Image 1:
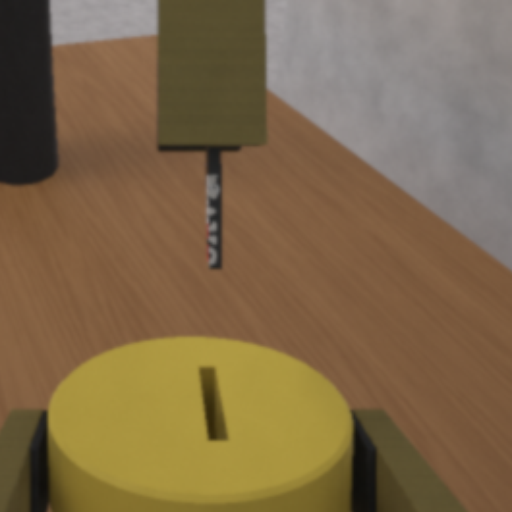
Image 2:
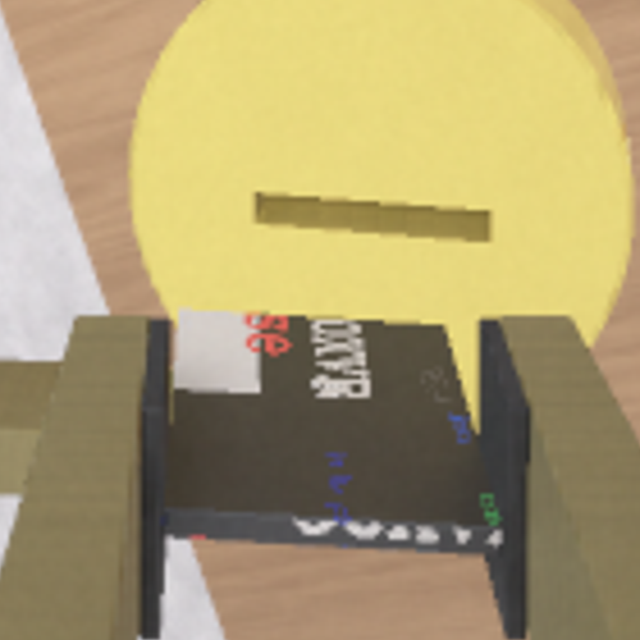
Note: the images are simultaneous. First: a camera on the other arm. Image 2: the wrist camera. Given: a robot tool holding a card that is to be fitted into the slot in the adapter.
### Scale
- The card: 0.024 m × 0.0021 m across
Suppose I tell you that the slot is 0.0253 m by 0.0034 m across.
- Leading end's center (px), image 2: (311, 327)
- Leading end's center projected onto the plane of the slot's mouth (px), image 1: (212, 407)
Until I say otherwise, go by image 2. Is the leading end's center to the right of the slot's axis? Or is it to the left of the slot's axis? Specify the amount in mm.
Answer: Left, 2.3 mm
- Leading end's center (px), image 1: (213, 260)
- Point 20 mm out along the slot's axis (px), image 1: (212, 293)
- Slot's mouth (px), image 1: (212, 400)
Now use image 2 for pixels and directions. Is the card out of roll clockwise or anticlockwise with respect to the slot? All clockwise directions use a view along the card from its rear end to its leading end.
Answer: Clockwise
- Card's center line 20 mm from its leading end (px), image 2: (323, 444)
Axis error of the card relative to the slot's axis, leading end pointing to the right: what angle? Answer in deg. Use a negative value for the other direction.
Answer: -11
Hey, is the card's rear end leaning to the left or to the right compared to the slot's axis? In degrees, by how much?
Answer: Right, 11°
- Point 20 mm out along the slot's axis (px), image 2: (347, 298)
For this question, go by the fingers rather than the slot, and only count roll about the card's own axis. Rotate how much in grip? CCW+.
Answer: +3°
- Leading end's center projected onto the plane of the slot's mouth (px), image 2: (349, 215)
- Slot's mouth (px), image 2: (371, 217)
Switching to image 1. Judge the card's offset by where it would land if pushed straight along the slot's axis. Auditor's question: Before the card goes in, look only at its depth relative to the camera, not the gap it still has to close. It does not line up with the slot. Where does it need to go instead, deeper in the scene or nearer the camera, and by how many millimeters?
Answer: Deeper in the scene, 2.4 mm
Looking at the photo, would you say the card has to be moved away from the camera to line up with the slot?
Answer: Yes
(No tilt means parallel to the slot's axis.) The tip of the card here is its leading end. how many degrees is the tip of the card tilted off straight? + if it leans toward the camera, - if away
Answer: +11°
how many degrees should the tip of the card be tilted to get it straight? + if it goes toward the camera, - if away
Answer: -11°
